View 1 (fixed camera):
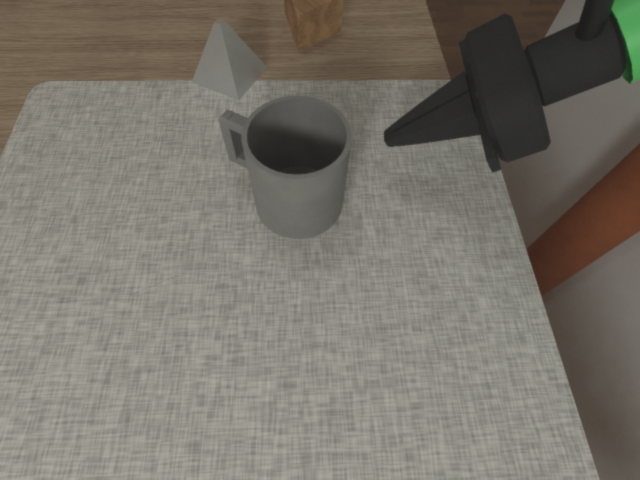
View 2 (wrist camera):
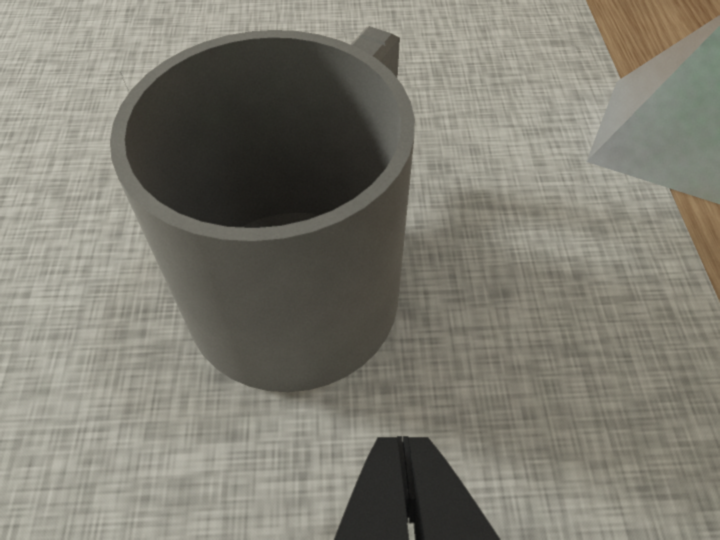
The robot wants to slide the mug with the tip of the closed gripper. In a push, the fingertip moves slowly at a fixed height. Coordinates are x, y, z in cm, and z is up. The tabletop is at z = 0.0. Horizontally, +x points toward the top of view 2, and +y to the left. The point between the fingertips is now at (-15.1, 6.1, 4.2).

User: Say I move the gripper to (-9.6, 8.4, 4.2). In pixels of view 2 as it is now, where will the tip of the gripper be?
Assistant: (315, 258)

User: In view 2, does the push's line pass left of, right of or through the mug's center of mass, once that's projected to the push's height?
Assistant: Through it

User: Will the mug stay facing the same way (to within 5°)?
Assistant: Yes
